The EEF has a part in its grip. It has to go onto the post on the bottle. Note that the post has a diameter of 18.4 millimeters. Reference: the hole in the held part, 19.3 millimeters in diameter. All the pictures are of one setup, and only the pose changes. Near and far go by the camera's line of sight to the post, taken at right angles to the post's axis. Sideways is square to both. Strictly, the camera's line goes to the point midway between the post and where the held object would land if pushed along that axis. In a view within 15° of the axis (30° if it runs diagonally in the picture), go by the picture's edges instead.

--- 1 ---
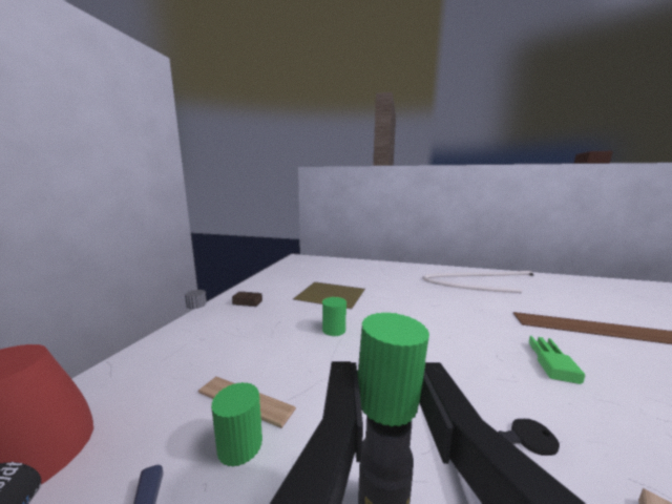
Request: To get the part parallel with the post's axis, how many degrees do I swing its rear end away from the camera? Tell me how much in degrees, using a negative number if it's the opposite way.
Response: -1
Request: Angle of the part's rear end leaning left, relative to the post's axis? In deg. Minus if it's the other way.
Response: -3
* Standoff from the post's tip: 9.5 mm

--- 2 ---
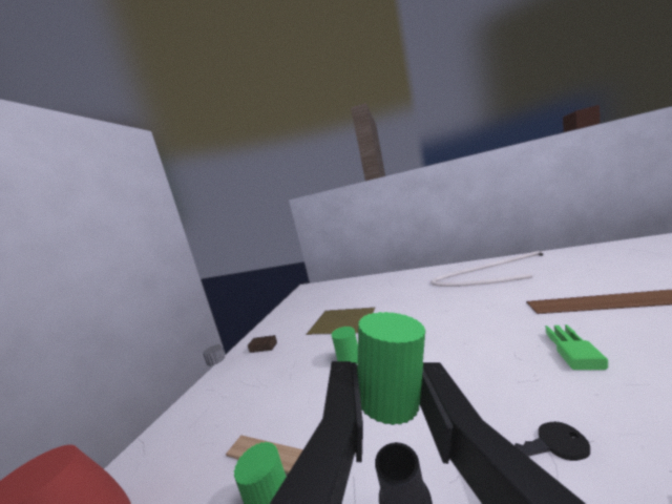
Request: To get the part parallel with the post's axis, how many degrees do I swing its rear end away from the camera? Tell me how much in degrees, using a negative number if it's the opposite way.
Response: 0
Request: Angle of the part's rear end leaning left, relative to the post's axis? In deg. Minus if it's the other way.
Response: -13
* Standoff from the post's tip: 28.9 mm

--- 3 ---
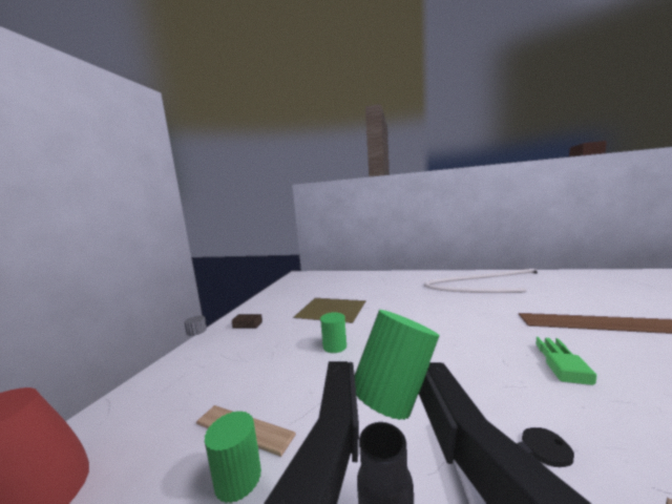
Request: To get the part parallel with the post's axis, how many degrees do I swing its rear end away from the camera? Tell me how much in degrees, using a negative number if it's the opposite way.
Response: -16
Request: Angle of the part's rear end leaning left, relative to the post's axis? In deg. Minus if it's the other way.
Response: -23
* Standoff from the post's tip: 15.9 mm

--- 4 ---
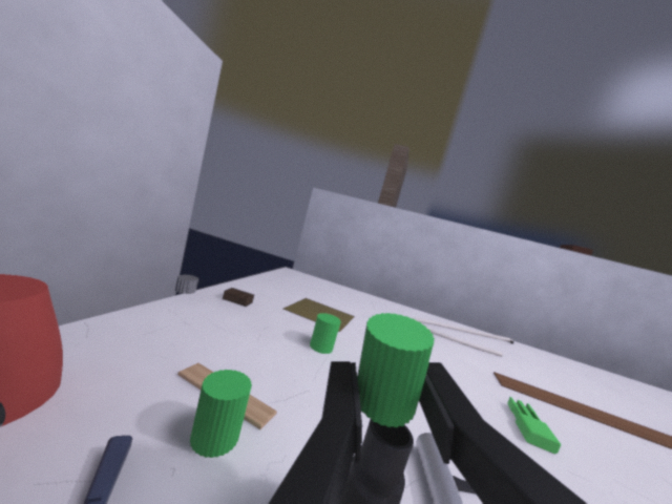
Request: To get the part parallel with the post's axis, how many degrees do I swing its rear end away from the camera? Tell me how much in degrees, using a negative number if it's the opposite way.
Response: +11
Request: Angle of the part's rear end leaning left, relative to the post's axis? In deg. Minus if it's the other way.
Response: +4
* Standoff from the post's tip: 12.4 mm

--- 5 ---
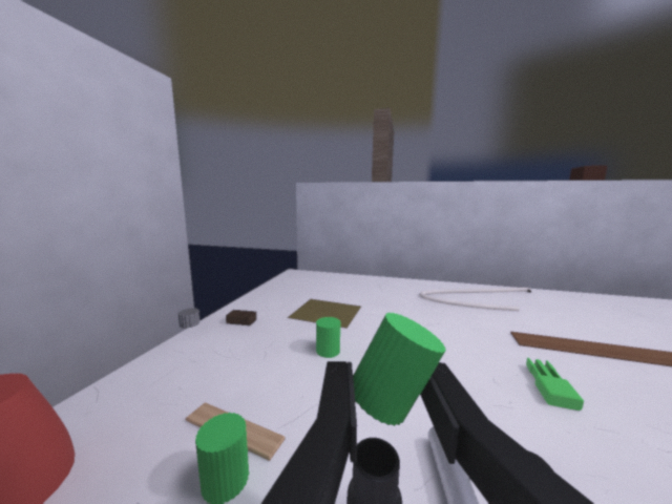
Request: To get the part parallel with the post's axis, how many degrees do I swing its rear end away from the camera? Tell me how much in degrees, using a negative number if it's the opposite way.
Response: -6
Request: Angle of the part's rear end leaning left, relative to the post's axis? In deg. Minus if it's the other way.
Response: -24
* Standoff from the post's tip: 22.2 mm

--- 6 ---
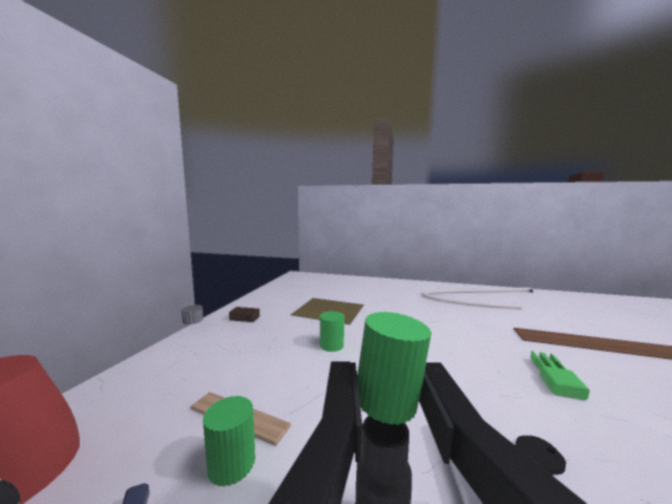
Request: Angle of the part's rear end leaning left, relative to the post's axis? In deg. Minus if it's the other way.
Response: -6
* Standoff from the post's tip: 11.1 mm

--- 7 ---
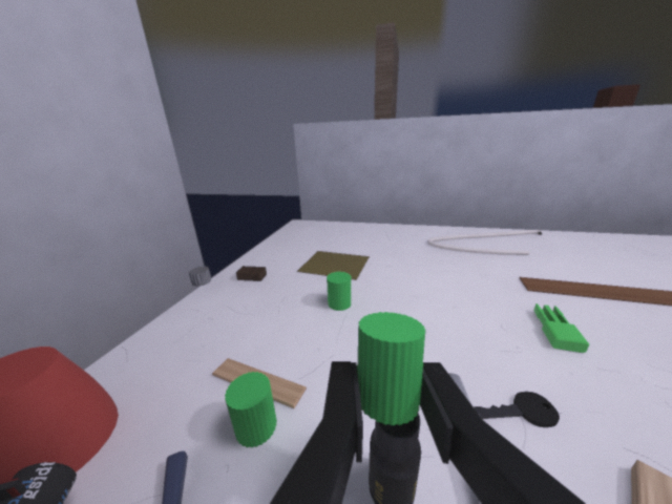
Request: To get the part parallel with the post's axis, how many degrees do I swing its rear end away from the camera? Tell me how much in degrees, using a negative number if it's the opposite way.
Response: -12
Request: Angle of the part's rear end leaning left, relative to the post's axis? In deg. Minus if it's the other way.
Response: +1
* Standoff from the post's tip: 11.4 mm

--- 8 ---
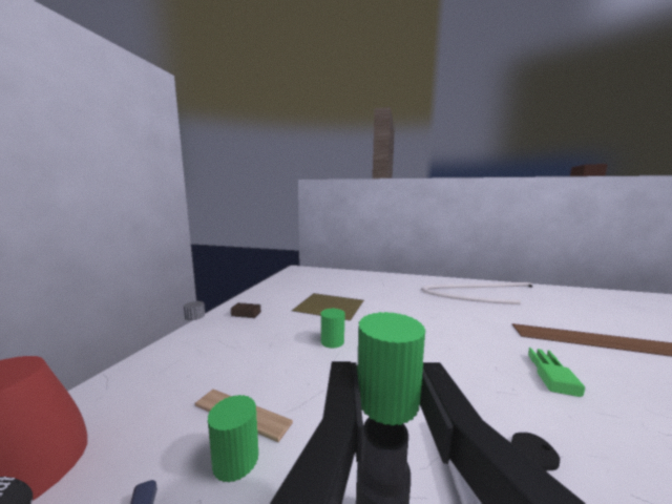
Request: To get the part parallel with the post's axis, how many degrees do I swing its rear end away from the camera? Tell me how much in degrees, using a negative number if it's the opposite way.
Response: 0
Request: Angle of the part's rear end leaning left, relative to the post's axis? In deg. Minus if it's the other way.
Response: 0
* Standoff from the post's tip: 14.2 mm
